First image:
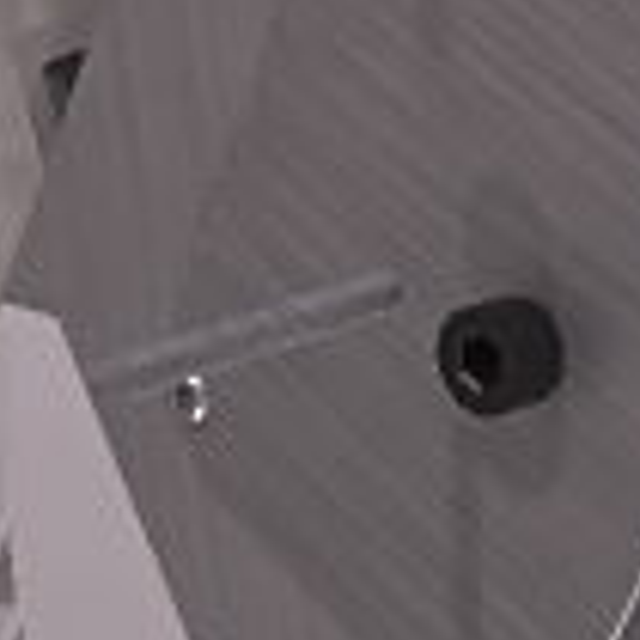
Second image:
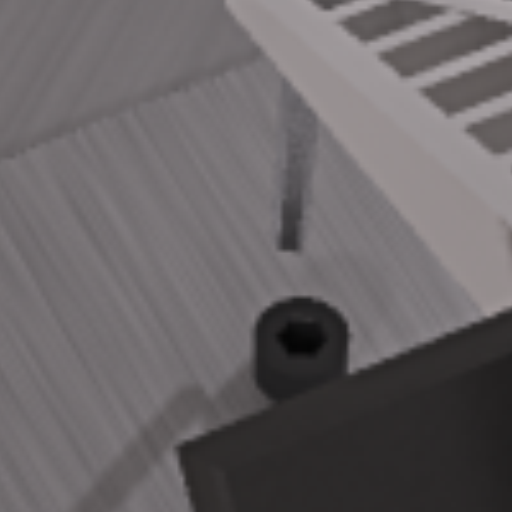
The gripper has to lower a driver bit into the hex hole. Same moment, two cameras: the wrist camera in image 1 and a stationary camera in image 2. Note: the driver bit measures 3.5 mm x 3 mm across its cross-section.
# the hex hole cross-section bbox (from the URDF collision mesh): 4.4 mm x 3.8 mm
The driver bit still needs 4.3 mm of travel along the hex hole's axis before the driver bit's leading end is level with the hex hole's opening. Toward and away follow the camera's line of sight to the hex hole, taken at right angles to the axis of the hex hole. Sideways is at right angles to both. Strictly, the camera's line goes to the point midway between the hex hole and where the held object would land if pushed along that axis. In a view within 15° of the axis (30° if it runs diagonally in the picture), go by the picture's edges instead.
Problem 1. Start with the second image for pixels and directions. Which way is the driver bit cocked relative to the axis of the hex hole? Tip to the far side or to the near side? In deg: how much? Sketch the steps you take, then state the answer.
Tip at (288, 239)
20 mm back along its center line: (298, 112)
If it were straight, that would be at (293, 104)
The difference has a component of 7.5 px to the near side
At about 9.19 px/mm, that's 7.5 / 9.19 = 0.8 mm
Its tail end leans asin(0.8 / 20) = 2° that way, so its tip points to the far side
Answer: Far side, 2°

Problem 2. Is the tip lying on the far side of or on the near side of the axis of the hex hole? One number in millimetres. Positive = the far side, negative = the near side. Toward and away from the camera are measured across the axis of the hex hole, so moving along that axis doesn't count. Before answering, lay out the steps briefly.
The second image: tip at (288, 239), hex hole at (301, 336)
The first image: tip at (388, 290), hex hole at (478, 362)
Let g be the gap along the axis, d the offset away from the second image's camera, and s the offset to the right in the second image
s ≈ -1.5 mm
In the second image it looks 8.7 mm out along the axis: 0.57 g + 0.82 d = 8.7
In the first image it looks -7.2 mm across the axis (down is positive): -0.98 d - 0.18 s = -7.2
Solving: g = 4.3 mm, d = 7.6 mm
Answer: 7.6

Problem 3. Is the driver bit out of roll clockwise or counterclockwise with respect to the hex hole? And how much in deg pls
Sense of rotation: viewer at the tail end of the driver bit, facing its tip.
Unclear from this view: somewhere between 15° clockwise and 17° counterclockwise. A closer look or another angle would help.
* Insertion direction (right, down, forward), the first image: [0.74, -0.05, 0.68]
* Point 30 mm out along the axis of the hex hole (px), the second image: (310, 135)
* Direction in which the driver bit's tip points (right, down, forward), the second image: [-0.06, 0.55, 0.83]
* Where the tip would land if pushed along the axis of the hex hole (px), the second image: (287, 266)
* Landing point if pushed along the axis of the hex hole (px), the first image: (425, 280)
